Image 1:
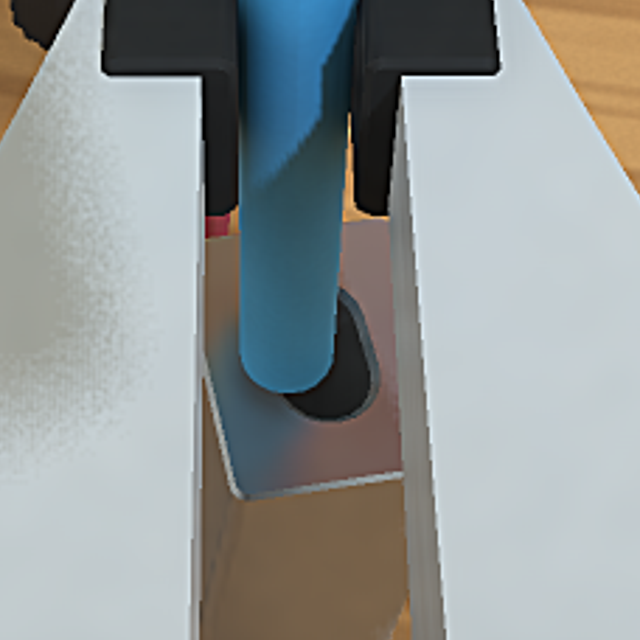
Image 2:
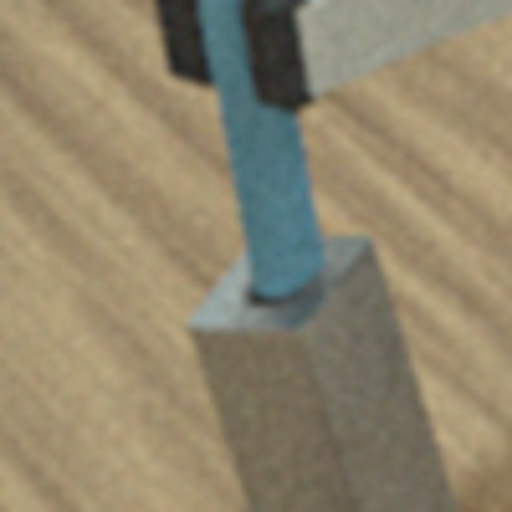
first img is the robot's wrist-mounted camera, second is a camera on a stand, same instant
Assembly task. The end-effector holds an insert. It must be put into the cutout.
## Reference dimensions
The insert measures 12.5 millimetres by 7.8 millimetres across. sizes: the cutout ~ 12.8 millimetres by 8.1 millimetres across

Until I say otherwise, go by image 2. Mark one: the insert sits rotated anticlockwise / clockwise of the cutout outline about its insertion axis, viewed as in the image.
clockwise
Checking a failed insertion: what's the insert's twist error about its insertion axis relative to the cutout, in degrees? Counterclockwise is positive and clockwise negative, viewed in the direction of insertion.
-13°
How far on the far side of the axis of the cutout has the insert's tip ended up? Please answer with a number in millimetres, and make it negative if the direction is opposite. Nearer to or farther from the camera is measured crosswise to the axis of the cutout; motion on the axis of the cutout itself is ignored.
-2.7
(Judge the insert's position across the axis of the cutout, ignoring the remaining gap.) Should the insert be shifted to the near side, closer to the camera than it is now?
No
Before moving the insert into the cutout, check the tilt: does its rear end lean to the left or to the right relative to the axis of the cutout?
Right
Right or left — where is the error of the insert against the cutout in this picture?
Right
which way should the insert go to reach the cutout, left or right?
left
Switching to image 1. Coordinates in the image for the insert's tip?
(286, 326)
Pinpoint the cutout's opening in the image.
(318, 347)
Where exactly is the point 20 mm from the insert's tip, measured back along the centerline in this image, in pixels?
(290, 194)
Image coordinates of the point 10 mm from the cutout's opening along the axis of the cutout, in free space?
(337, 283)
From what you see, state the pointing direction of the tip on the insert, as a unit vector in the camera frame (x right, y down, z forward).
[0.00, 0.66, 0.75]
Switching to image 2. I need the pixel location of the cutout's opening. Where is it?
(279, 279)
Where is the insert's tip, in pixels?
(288, 273)
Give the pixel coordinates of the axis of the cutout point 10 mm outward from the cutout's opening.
(261, 223)
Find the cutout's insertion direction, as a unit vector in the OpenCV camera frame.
[0.29, 0.84, 0.45]
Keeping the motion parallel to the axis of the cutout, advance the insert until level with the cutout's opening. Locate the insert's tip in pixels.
(292, 285)
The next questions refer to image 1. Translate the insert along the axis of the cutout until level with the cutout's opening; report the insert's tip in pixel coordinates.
(282, 339)
